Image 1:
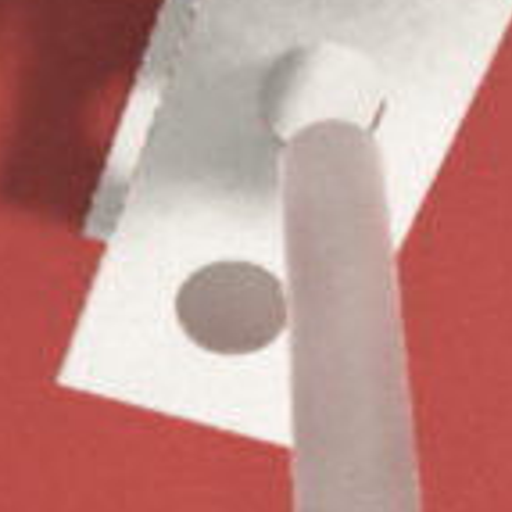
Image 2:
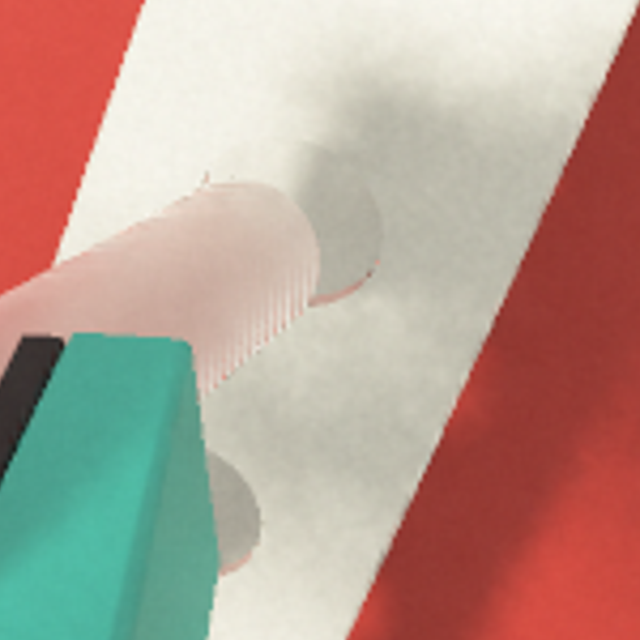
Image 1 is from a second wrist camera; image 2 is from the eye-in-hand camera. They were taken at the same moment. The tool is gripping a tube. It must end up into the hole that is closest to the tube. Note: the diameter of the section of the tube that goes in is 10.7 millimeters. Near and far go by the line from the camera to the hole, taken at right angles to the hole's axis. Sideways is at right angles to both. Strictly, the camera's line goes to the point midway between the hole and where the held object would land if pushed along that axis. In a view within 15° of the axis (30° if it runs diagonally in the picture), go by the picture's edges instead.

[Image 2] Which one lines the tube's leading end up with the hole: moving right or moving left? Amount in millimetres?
right, 1.4 mm
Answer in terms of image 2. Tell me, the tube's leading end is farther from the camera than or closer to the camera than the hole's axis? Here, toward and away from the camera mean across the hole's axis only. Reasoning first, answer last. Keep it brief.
Image 2: leading end at (246, 254), hole at (289, 223)
Image 1: leading end at (331, 154), hole at (321, 101)
Let g be the gap along the axis, d the offset away from image 2's camera, and s the offset to the right in image 2
s ≈ -1.4 mm
In image 2 it looks 3.3 mm out along the axis: 0.52 g + 0.86 d + 0.01 s = 3.3
In image 1 it looks 5.3 mm out along the axis: 0.44 g - 0.74 d - 0.51 s = 5.3
Solving: g = 8.4 mm, d = -1.2 mm
So: closer
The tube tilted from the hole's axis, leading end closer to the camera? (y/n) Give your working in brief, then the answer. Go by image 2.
Leading end at (246, 254)
20 mm back along its center line: (149, 321)
If it were straight, that would be at (153, 408)
The difference has a component of 65.1 px closer to the camera
At about 13.61 px/mm, that's 65.1 / 13.61 = 4.8 mm
Its tail end leans asin(4.8 / 20) = 14° that way, so its leading end points farther from the camera
So: no
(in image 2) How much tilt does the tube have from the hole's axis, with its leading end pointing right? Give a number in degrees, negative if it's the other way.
8
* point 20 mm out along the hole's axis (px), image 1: (331, 194)
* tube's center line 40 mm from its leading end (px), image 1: (355, 483)
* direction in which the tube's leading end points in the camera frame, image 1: [-0.07, -0.78, 0.62]
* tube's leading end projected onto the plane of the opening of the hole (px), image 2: (279, 199)
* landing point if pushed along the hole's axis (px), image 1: (327, 116)
